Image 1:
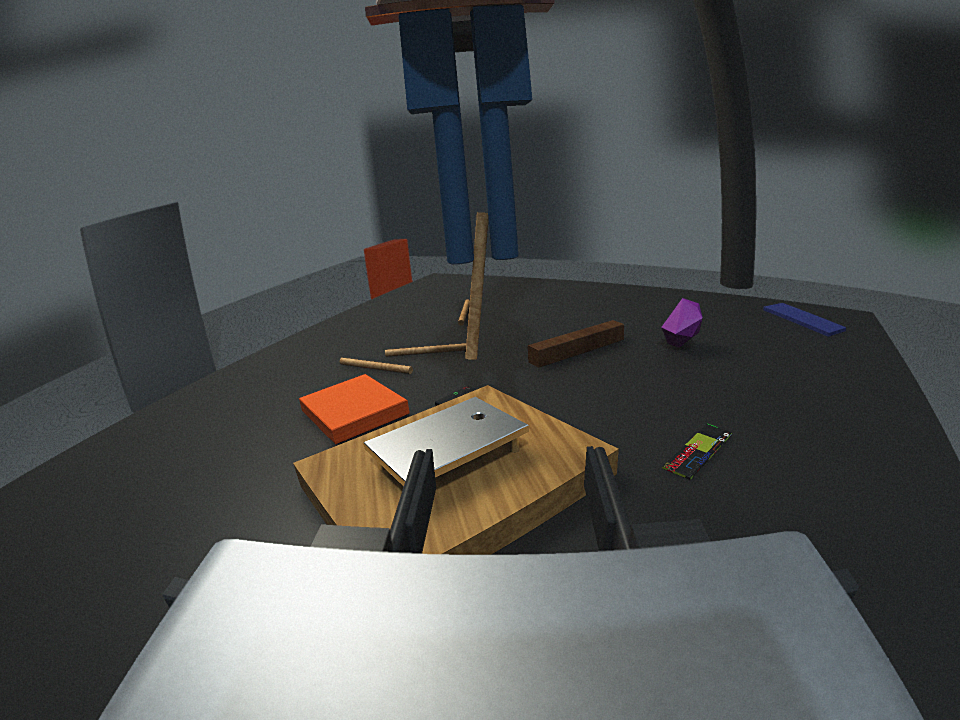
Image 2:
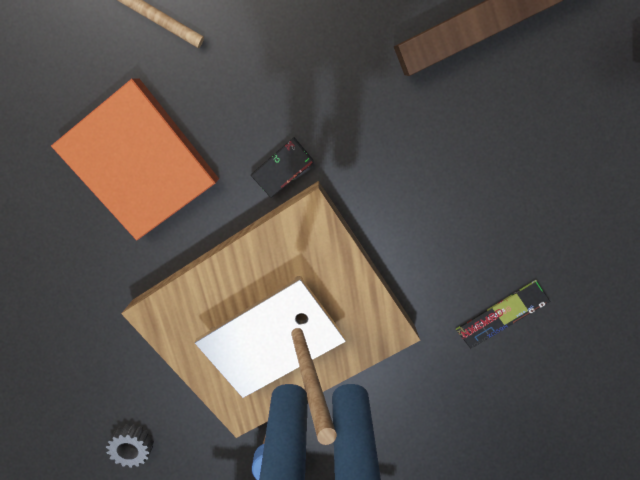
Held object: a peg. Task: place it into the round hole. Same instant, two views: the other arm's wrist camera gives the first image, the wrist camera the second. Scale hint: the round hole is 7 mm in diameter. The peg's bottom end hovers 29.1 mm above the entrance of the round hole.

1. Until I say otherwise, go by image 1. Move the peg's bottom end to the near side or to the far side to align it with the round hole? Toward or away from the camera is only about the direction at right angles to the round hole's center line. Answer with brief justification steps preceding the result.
Image 1: tip at (471, 358), round hole at (478, 416)
Image 2: tip at (297, 333), round hole at (301, 319)
Let g be the gap along the axis, d the offset away from image 1's camera, and s the offset to the right in image 1
s ≈ -1.0 mm
In image 1 it looks 30.1 mm out along the axis: 0.87 g + 0.49 d = 30.1
In image 2 it looks 6.8 mm out along the axis: 0.51 g - 0.86 d - 0.05 s = 6.8
Solving: g = 29.2 mm, d = 9.5 mm
So: Near side
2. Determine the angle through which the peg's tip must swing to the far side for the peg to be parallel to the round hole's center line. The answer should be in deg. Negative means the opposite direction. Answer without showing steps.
+7
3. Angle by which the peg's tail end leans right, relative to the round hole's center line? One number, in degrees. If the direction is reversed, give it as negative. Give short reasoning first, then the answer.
Tip at (471, 358)
50 mm back along its center line: (479, 261)
If it were straight, that would be at (461, 263)
The difference has a component of 17.5 px right
At about 2.04 px/mm, that's 17.5 / 2.04 = 8.6 mm
Its tail end leans asin(8.6 / 50) = 10° that way, so its tip points left
So: +10
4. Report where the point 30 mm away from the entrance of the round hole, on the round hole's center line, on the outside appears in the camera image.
(473, 363)
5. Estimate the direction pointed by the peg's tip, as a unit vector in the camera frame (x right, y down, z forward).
[-0.08, 0.96, 0.27]
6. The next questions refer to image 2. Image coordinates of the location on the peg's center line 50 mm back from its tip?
(314, 392)
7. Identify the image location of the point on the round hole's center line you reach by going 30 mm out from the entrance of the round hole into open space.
(299, 351)
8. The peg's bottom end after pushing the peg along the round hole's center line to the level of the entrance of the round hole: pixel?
(299, 303)
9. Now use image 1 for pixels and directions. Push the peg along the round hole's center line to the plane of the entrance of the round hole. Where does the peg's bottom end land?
(476, 407)
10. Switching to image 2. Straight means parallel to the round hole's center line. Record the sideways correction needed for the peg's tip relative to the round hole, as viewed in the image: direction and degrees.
Right, 9°
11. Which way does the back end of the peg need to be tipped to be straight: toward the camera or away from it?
The back end needs to be tipped away from the camera.
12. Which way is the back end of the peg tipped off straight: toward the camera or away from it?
The back end is tipped toward the camera.
